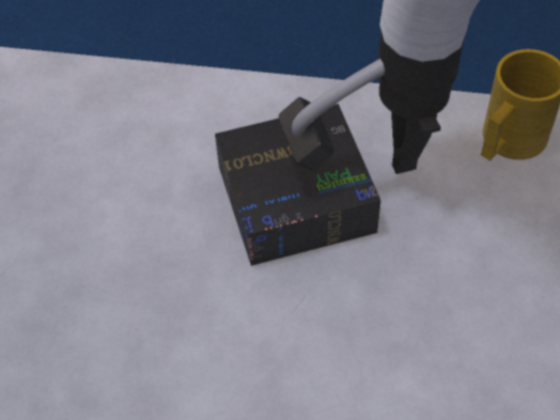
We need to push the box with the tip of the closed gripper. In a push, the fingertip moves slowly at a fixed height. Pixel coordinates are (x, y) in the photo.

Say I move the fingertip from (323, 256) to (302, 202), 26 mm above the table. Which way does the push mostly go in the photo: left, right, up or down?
up

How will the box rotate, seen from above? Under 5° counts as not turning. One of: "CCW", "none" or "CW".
none
